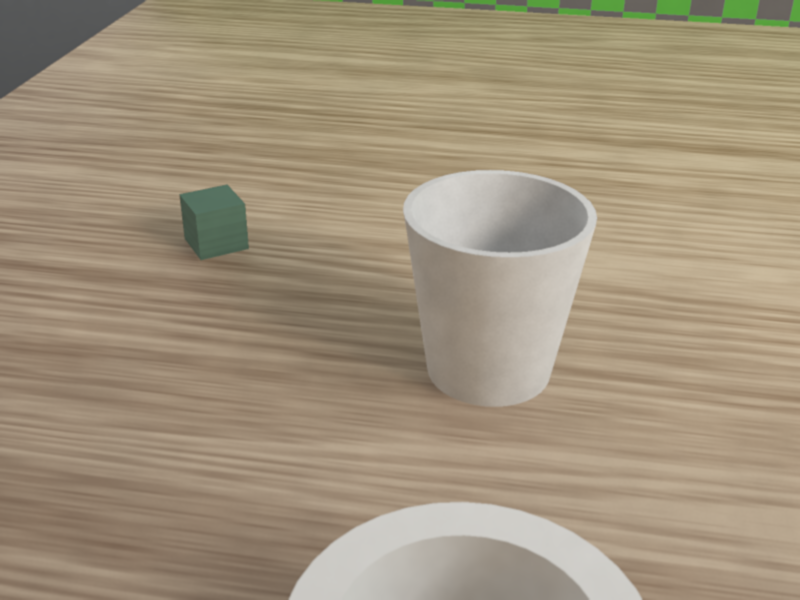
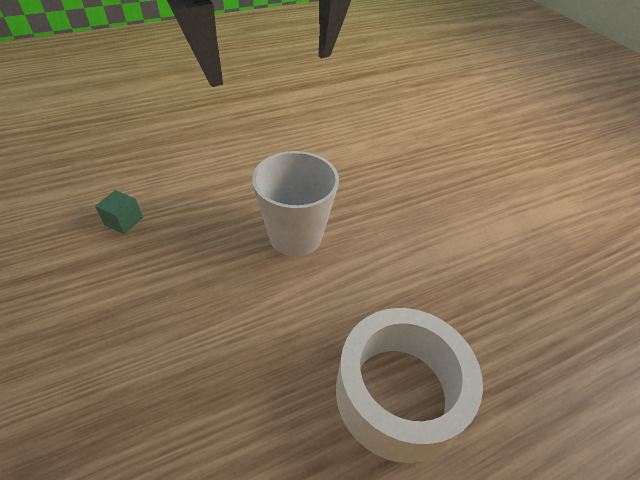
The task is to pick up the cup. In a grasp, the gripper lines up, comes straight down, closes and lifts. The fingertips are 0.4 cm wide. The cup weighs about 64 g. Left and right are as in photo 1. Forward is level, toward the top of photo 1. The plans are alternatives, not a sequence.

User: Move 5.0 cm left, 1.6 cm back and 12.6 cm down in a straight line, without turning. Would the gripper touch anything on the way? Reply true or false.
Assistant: false

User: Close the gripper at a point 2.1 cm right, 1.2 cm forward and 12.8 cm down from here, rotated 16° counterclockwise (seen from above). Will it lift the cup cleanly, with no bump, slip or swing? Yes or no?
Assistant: No

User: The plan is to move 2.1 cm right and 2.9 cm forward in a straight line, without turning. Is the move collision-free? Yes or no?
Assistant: Yes
